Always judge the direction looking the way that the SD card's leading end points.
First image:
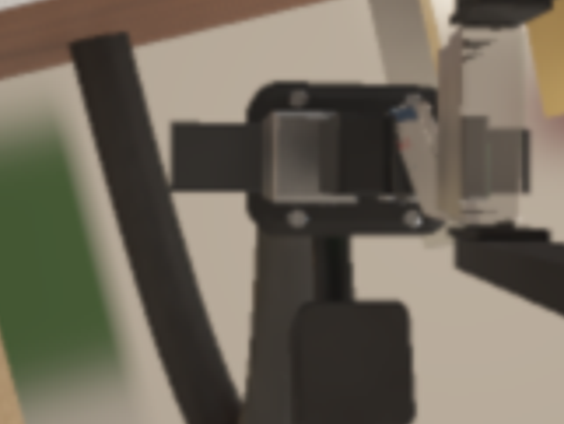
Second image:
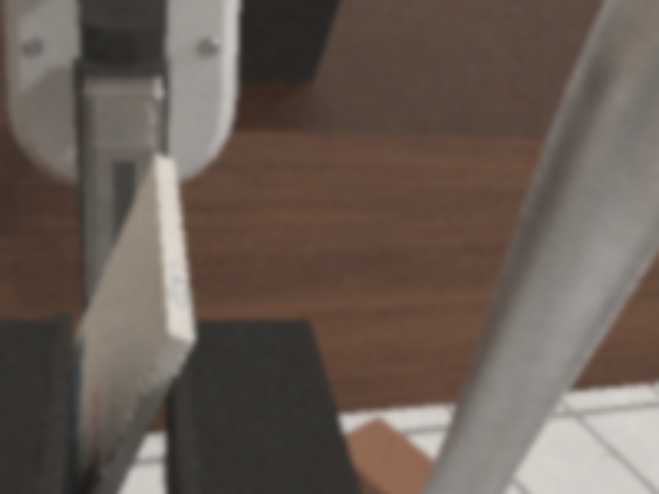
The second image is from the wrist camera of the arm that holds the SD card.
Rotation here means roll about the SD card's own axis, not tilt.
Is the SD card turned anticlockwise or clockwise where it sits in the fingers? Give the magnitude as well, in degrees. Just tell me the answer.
21° clockwise
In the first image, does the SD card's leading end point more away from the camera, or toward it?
Toward
